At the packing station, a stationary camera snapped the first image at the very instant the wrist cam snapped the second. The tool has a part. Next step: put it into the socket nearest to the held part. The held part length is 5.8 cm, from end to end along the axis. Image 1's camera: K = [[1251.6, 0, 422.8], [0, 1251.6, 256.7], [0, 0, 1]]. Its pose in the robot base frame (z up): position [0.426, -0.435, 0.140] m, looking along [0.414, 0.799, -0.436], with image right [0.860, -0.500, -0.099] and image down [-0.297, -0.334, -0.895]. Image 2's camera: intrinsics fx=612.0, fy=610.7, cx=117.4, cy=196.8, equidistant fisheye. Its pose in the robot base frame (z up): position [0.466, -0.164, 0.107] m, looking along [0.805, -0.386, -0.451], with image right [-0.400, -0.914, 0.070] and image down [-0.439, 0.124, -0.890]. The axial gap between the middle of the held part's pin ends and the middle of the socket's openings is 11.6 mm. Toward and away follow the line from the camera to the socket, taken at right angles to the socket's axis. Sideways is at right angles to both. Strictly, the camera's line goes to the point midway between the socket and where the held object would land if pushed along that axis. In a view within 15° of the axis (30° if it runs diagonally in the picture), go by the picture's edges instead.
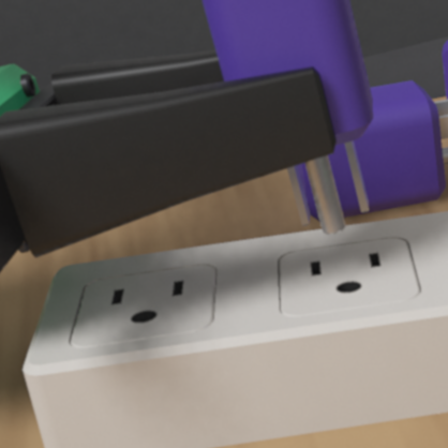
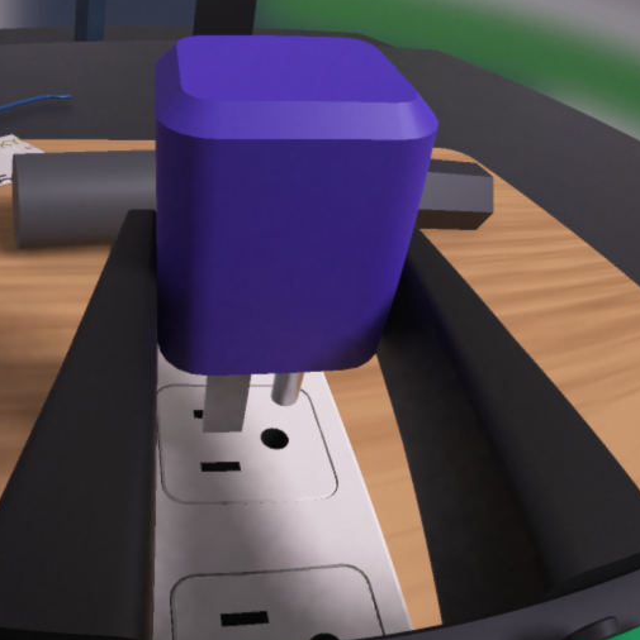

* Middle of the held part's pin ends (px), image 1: x=335, y=222
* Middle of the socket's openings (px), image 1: x=346, y=274
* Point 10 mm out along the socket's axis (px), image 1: x=340, y=231
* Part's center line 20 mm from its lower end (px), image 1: x=311, y=130
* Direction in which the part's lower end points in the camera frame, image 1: [0.21, 0.92, 0.33]
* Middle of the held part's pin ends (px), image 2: x=249, y=398
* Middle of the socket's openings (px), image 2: x=243, y=439
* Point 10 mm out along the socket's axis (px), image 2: x=255, y=401
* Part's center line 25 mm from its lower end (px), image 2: x=266, y=287
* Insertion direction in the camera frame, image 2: [-0.07, 0.89, 0.45]
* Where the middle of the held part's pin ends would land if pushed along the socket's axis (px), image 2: x=236, y=442
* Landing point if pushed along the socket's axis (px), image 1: x=342, y=272
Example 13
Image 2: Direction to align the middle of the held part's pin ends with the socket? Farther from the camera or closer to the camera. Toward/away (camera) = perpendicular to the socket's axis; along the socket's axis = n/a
Farther
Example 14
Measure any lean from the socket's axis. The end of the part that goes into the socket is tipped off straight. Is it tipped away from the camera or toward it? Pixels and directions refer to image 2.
away
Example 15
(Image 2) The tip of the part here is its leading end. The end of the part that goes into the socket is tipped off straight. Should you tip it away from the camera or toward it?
toward
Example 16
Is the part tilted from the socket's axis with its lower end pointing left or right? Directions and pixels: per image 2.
Right
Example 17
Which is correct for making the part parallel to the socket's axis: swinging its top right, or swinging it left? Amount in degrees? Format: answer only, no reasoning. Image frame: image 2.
4.0 deg right
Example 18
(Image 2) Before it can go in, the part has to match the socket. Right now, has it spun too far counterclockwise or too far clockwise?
clockwise
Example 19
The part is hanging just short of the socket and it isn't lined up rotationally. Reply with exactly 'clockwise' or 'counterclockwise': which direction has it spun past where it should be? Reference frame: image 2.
clockwise
